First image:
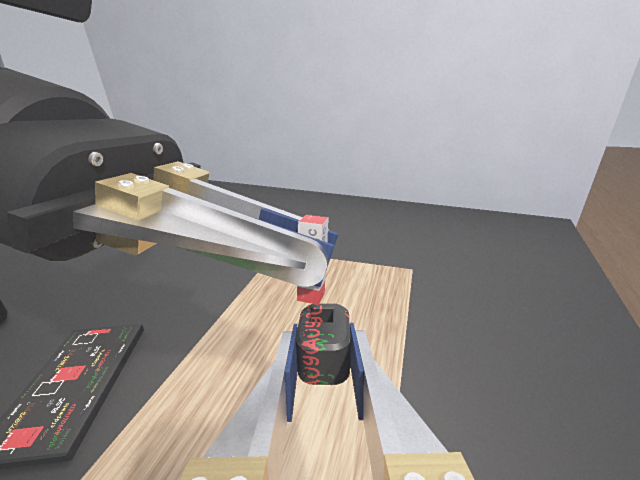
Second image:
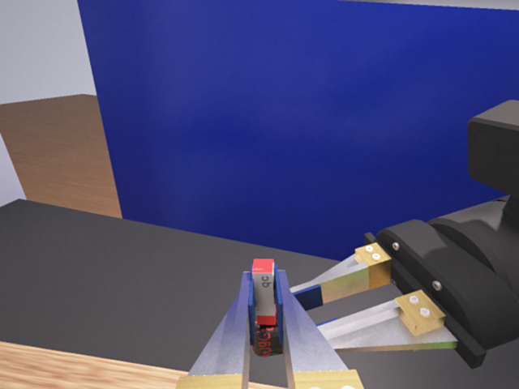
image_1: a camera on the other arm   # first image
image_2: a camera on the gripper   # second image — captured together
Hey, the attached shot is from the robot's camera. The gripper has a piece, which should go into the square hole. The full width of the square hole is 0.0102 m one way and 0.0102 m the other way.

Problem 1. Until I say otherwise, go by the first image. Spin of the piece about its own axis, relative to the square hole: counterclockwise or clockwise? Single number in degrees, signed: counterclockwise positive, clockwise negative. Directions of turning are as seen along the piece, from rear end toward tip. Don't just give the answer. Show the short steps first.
Across its tip, its midline runs from (300, 295) to (321, 299)
Matched to the square hole, that would run from (300, 296) to (322, 297)
So it's rolled about 13° clockwise
=> -13
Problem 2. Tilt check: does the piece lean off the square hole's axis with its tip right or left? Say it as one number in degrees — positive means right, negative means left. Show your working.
Tip at (311, 297)
30 mm back along its center line: (313, 232)
If it were straight, that would be at (308, 232)
The difference has a component of 5.0 px right
At about 2.48 px/mm, that's 5.0 / 2.48 = 2.0 mm
Its rear end leans asin(2.0 / 30) = 4° that way, so its tip points left
=> -4
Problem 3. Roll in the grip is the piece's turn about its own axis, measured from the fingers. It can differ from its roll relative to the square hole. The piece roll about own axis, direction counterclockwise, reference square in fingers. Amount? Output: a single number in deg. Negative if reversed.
-6
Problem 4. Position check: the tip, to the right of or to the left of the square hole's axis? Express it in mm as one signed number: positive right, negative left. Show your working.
Tip at (311, 297), square hole at (321, 314)
Gap along the axis ≈ 8.4 mm
Pushed straight in, it lands at (311, 313)
Its miss has a component of 9.7 px left
Scale that way ≈ 2.25 px/mm
Offset = 9.7 / 2.25 = 4.3 mm
=> -4.3
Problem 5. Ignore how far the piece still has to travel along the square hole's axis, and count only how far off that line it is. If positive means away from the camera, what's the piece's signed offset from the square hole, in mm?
+1.1 mm
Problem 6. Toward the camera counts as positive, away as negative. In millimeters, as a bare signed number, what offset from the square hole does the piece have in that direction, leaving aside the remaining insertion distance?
-1.1
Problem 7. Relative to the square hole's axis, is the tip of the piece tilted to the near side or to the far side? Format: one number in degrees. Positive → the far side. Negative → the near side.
0
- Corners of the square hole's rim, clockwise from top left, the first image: (311, 308), (333, 308), (332, 321), (309, 321)
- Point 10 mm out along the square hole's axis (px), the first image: (320, 295)
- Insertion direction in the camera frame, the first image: [0.02, 0.93, 0.36]
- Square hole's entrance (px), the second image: (267, 319)
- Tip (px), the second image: (266, 317)
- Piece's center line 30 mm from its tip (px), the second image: (263, 274)
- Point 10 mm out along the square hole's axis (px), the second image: (266, 308)
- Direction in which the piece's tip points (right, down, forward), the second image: [0.06, 0.91, 0.42]
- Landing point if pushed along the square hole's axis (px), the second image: (267, 326)
